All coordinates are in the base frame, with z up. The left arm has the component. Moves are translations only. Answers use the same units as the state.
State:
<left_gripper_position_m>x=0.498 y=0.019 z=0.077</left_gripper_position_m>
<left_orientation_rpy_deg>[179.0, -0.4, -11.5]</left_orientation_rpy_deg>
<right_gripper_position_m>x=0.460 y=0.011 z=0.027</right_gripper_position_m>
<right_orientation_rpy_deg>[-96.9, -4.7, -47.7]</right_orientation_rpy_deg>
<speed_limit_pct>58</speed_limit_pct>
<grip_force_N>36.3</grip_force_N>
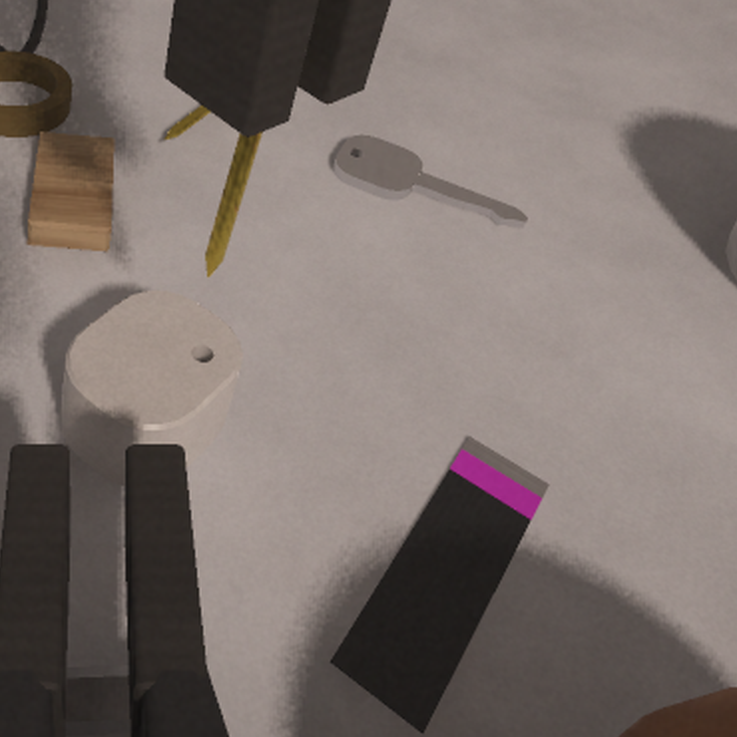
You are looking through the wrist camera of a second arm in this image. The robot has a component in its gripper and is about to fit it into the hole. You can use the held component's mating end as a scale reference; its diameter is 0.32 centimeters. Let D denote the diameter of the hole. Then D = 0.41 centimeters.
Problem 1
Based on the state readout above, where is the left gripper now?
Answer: x=0.498 y=0.019 z=0.077
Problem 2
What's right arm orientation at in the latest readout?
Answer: [-96.9, -4.7, -47.7]
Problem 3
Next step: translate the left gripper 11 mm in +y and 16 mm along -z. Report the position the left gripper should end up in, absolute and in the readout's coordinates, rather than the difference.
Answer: x=0.498 y=0.030 z=0.061
